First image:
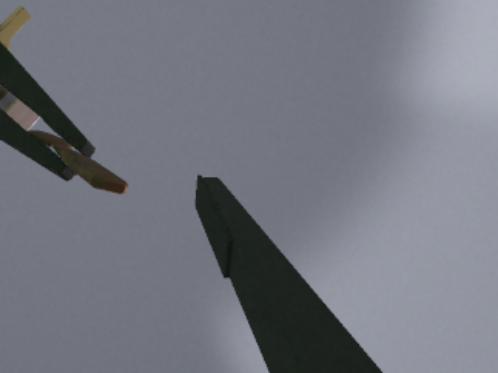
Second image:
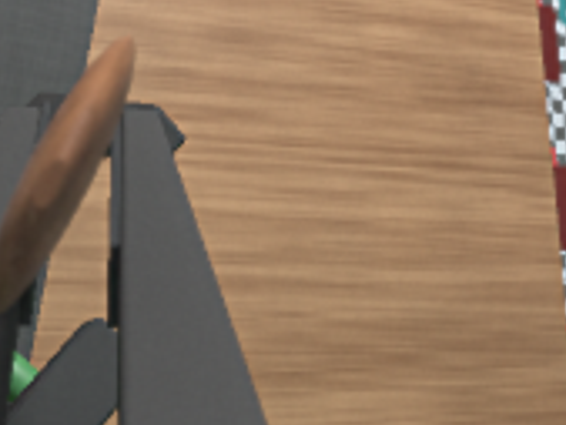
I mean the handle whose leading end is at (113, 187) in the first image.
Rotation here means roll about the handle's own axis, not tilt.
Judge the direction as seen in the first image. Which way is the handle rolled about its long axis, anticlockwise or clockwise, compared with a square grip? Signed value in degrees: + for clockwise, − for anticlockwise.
-26
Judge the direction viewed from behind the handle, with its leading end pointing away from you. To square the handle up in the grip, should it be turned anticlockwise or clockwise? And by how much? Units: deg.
26° anticlockwise
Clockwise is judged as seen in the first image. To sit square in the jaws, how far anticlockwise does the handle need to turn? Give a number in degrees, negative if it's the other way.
-26
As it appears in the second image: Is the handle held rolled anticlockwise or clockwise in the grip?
clockwise
